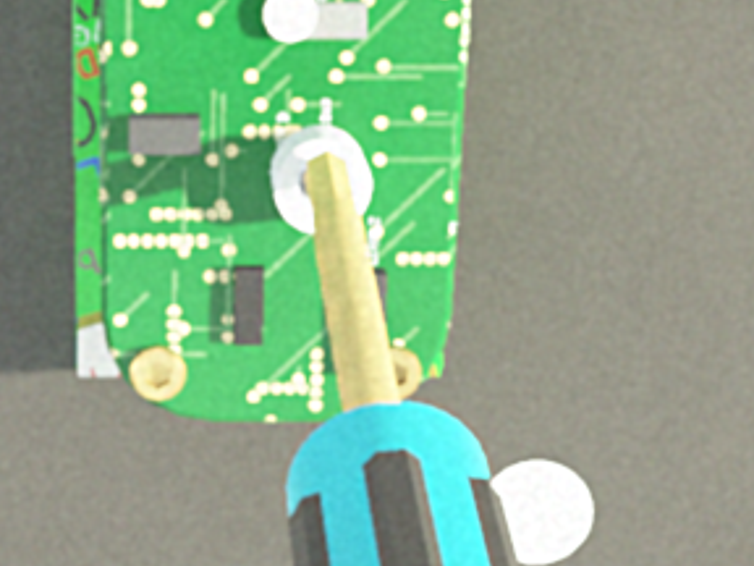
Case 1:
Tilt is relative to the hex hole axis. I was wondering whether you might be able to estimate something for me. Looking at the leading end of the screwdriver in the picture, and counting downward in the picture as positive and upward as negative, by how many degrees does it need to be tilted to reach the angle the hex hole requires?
+12°

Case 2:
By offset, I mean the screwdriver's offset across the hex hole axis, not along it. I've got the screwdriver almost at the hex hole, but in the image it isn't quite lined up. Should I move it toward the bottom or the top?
bottom

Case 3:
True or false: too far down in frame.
False
